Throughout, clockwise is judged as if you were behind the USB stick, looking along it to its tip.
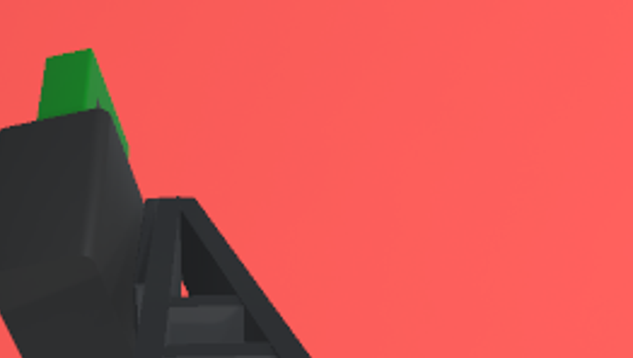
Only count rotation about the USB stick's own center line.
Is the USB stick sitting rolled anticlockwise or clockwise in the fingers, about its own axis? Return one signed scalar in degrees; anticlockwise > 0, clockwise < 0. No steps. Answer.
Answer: 13
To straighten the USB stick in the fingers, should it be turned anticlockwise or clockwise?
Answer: Clockwise
